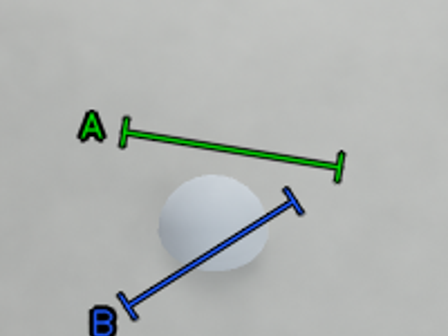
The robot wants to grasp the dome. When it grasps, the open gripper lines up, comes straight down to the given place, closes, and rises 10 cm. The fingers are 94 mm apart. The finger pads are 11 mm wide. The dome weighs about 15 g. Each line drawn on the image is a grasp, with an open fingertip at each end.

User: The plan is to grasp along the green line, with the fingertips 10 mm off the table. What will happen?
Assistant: The fingers miss it, and close on air.
